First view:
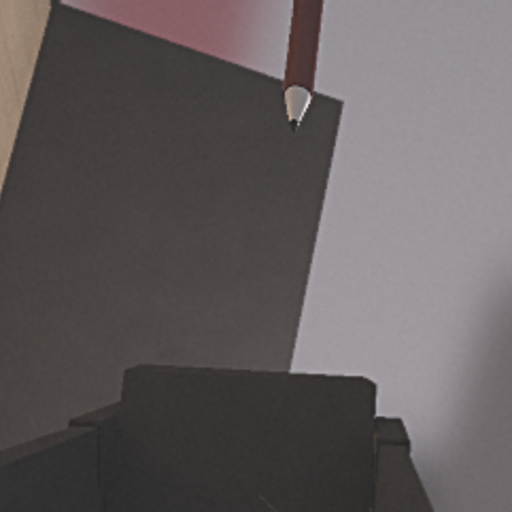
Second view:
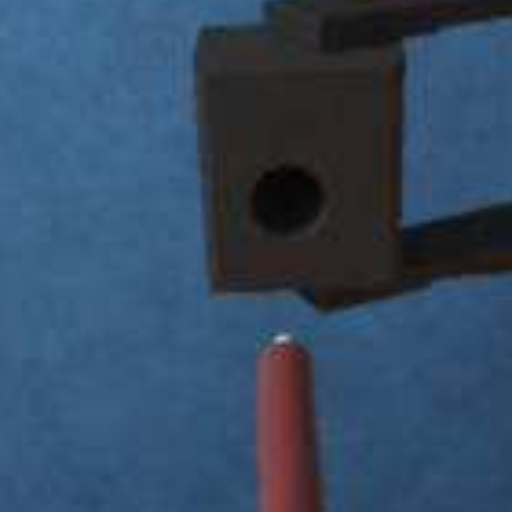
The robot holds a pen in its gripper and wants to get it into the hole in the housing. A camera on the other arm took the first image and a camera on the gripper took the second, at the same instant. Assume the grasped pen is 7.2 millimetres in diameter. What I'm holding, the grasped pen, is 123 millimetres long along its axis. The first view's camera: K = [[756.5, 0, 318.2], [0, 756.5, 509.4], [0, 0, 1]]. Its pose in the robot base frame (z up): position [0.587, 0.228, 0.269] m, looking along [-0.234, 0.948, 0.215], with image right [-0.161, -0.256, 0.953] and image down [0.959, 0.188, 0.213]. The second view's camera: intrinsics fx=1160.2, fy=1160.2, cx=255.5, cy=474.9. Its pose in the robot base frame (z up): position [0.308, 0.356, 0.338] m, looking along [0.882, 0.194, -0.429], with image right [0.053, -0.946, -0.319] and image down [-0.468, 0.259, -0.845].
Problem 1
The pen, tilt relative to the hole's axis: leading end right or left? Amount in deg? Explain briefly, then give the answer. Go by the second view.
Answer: Leading end at (283, 335)
30 mm back along its center line: (288, 439)
If it were straight, that would be at (283, 445)
The difference has a component of 5.5 px right
At about 8.29 px/mm, that's 5.5 / 8.29 = 0.7 mm
Its tail end leans asin(0.7 / 30) = 1° that way, so its leading end points left
Final answer: left, 1 degree
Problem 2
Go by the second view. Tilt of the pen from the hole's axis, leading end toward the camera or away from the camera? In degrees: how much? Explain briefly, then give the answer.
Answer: Leading end at (283, 335)
30 mm back along its center line: (288, 439)
If it were straight, that would be at (283, 445)
The difference has a component of 6.0 px toward the camera
At about 7.07 px/mm, that's 6.0 / 7.07 = 0.8 mm
Its tail end leans asin(0.8 / 30) = 2° that way, so its leading end points away from the camera
Final answer: away, 2 degrees
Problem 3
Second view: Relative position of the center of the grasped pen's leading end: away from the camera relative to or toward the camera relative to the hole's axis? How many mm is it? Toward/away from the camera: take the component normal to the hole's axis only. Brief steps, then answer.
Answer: The second view: leading end at (283, 335), hole at (288, 202)
The first view: leading end at (293, 131), hole at (245, 406)
Let g be the gap along the axis, d the offset away from the second view's camera, and s the offset to the right in the second view
s ≈ -0.8 mm
In the second view it looks 18.4 mm out along the axis: 0.34 g + 0.94 d = 18.4
In the first view it looks 64.0 mm out along the axis: 0.94 g - 0.06 d + 0.33 s = 64.0
Solving: g = 68.0 mm, d = -5.0 mm
Final answer: toward, 5.0 mm
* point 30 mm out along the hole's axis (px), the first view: (257, 277)
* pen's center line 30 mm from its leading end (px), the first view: (306, 20)
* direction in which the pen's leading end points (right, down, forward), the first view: [-0.10, 0.98, -0.19]
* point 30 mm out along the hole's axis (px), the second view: (288, 263)
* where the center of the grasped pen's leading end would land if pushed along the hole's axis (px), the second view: (284, 177)
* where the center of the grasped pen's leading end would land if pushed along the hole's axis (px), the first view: (268, 408)
